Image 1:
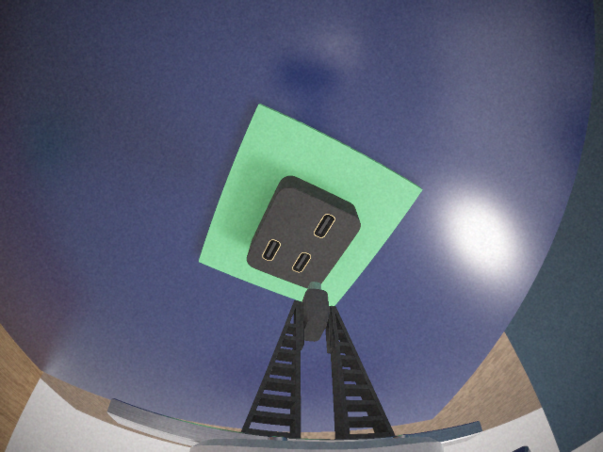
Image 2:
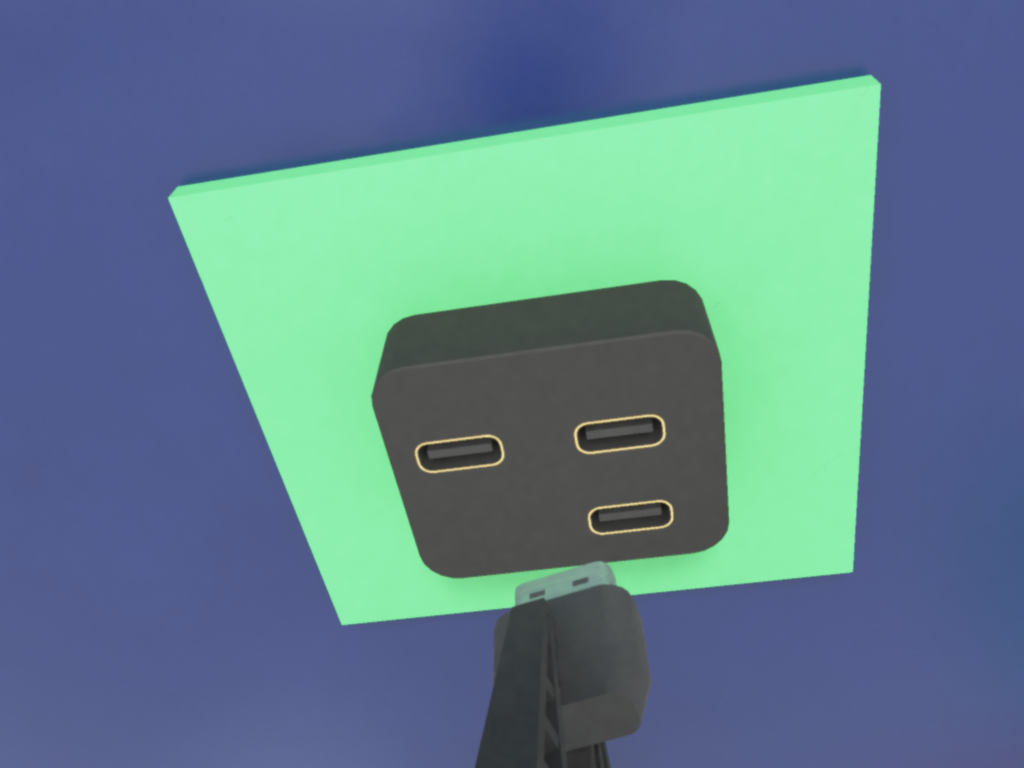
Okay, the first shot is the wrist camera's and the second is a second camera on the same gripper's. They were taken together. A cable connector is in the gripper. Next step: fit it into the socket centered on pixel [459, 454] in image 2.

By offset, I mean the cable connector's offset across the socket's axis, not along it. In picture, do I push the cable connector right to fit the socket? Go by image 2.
No
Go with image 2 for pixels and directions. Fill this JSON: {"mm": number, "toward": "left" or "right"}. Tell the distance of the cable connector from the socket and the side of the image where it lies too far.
{"mm": 17.8, "toward": "right"}
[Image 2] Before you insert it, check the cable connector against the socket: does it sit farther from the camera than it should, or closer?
Closer
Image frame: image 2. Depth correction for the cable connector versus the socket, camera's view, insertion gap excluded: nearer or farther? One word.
farther
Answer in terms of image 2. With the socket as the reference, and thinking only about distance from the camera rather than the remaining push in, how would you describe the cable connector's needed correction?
Further from the camera
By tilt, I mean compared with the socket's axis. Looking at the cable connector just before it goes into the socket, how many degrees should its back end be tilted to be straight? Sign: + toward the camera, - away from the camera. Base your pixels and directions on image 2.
-2°
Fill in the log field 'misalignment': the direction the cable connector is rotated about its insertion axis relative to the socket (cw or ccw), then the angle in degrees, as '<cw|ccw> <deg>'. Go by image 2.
ccw 13
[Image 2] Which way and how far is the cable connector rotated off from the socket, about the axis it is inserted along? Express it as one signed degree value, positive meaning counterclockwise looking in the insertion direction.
+13°
